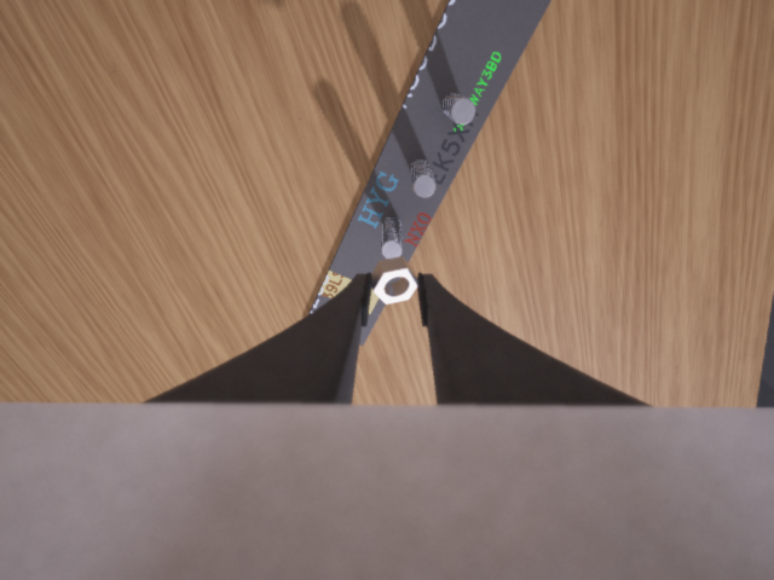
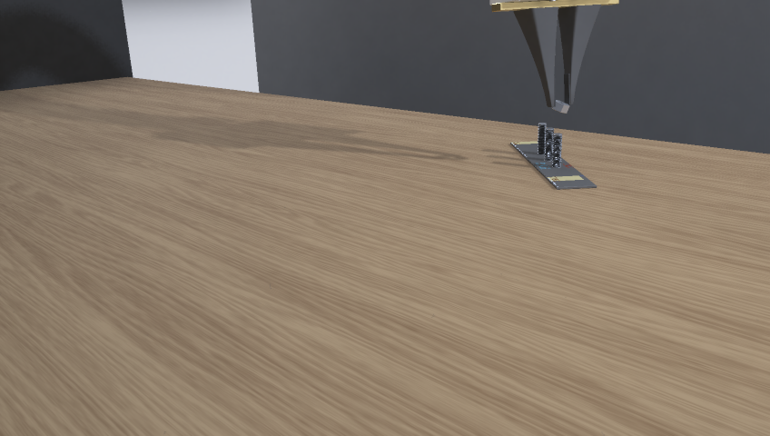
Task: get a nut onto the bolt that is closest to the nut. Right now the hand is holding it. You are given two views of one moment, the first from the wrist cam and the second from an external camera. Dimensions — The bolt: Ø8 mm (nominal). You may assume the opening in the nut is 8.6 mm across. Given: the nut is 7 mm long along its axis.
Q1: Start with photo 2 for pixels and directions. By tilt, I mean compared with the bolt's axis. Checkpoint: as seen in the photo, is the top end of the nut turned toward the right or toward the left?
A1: right
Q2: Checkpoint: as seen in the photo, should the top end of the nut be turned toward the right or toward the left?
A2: left
